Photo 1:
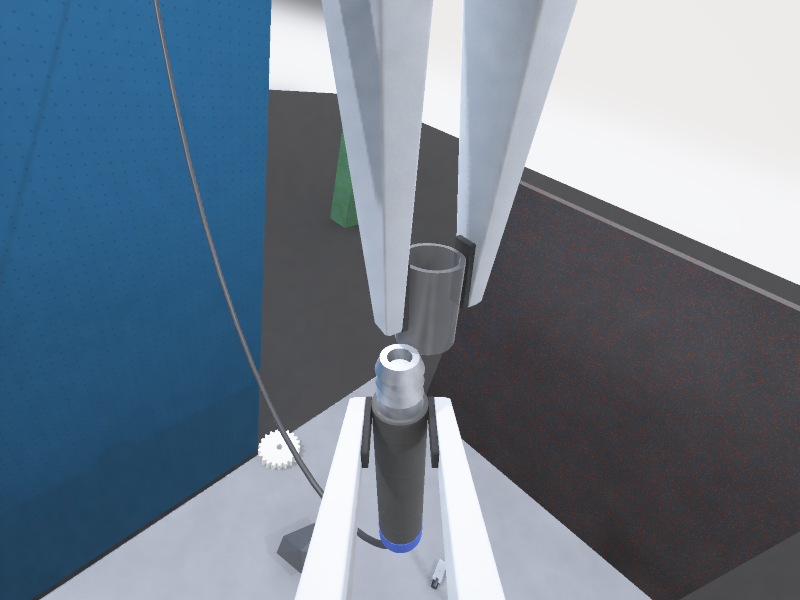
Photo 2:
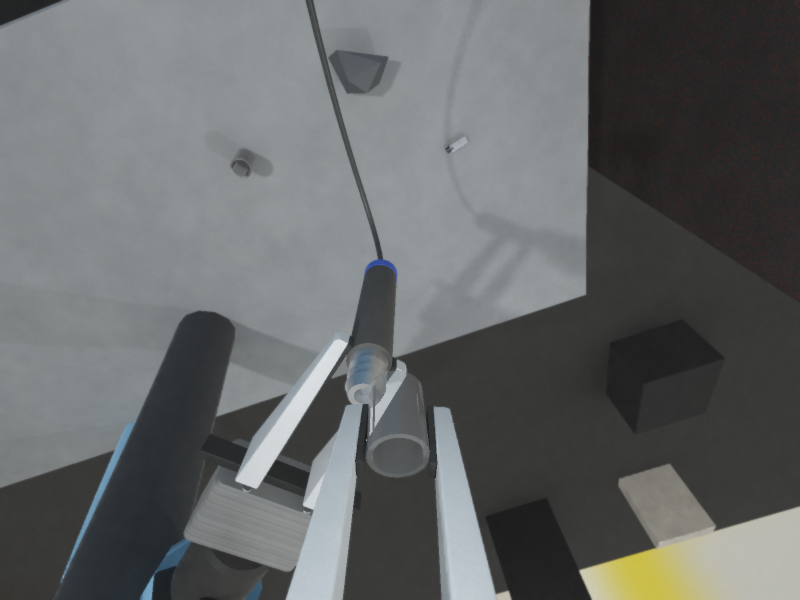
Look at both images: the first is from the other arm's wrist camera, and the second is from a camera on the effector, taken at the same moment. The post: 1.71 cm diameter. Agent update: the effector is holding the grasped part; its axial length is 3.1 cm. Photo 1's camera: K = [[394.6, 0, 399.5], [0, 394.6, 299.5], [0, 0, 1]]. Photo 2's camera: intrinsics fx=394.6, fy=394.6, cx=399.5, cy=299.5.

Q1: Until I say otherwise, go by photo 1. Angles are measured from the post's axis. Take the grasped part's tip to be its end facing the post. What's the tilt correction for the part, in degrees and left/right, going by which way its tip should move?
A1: 3° right
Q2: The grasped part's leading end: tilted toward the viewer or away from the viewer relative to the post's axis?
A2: Toward
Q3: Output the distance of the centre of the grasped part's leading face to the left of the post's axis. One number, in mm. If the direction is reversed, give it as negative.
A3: -8.3
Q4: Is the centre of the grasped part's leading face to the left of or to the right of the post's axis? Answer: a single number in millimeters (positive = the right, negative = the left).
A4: 8.3
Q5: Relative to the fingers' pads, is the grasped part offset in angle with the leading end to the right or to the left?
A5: Left
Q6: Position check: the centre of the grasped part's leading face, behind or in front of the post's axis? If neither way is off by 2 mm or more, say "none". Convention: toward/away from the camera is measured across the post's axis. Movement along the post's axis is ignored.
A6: Behind
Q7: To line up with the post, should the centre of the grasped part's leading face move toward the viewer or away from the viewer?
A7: Toward
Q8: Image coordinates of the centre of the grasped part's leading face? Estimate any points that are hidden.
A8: (424, 336)
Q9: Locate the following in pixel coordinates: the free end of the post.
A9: (399, 356)
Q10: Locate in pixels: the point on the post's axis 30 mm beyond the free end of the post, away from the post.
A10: (399, 279)
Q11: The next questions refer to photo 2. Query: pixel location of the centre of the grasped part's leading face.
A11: (395, 390)
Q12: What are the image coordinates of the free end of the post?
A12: (364, 396)
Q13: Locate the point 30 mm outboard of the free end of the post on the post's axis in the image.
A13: (355, 459)
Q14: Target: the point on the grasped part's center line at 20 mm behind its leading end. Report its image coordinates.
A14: (397, 430)
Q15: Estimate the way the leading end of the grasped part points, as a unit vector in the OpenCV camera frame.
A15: [-0.04, -0.49, 0.87]
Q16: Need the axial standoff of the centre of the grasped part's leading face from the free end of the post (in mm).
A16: 0.7
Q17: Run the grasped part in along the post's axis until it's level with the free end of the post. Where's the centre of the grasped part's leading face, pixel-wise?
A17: (395, 389)
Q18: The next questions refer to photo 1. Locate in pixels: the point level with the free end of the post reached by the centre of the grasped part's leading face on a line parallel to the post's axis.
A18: (424, 337)
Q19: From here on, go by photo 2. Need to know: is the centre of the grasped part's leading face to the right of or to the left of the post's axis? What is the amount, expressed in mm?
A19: 12.2 mm right
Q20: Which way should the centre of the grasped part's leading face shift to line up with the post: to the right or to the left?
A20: Left
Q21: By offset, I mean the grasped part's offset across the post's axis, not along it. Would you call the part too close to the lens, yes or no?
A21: Yes
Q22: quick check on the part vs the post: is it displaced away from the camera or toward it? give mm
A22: toward the camera, 4.9 mm
